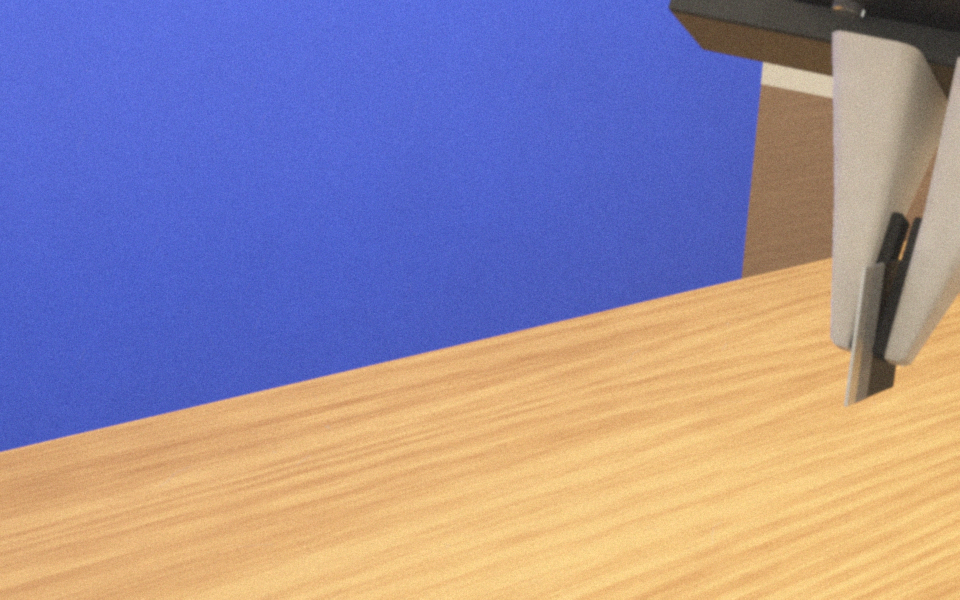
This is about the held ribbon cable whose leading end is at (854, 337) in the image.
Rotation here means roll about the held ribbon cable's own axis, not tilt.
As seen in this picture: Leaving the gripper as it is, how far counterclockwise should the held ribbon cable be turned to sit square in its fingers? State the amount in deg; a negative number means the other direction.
-5
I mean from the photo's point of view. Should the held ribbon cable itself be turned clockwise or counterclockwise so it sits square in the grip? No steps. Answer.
Clockwise
